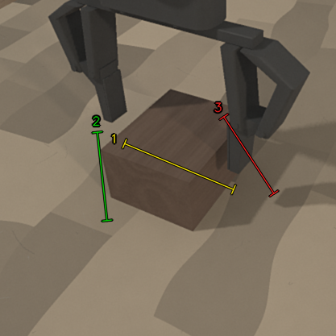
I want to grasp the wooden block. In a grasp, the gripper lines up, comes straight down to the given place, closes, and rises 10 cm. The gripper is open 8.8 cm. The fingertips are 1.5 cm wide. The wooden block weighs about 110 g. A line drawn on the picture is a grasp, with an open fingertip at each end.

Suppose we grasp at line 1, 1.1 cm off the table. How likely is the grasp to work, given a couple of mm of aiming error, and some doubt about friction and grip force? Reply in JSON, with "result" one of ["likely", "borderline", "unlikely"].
{"result": "likely"}
